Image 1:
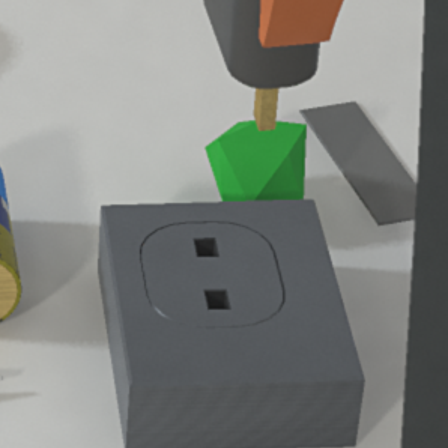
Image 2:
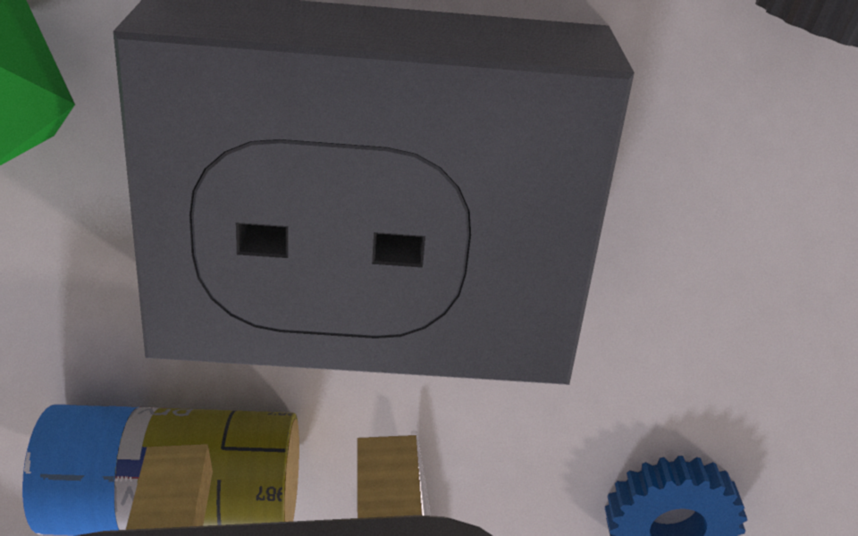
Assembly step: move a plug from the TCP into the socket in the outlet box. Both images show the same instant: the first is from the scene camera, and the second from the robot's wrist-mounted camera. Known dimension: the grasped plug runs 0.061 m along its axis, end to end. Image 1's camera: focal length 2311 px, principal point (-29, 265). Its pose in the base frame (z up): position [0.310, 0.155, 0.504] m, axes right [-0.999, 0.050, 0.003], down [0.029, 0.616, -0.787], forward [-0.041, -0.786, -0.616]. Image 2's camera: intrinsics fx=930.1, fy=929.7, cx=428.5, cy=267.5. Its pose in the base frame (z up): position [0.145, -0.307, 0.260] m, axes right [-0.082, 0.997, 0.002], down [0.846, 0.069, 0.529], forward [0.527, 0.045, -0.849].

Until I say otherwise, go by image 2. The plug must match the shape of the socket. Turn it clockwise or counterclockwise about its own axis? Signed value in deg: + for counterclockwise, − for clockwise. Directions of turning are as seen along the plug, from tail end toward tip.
-5
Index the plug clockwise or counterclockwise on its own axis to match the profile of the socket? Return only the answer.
clockwise
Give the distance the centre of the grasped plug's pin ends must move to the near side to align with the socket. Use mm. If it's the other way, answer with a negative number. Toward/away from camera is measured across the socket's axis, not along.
-6.7
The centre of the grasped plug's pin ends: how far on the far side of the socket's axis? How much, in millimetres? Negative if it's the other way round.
-6.7
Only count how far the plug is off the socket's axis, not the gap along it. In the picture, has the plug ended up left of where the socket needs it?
Yes
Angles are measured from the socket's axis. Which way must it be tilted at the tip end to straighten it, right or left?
right
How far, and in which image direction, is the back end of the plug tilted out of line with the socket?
4° to the right
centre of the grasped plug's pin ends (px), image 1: (253, 96)
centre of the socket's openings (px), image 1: (211, 273)
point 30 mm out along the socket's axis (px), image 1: (219, 180)
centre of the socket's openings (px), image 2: (330, 245)
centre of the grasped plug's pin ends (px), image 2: (284, 451)
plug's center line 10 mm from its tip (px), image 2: (278, 523)
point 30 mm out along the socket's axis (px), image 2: (310, 358)
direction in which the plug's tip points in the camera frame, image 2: [-0.07, -0.55, 0.83]
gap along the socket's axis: 55.1 mm
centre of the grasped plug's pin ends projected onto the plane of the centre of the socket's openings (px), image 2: (330, 208)
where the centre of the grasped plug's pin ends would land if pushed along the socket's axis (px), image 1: (237, 271)
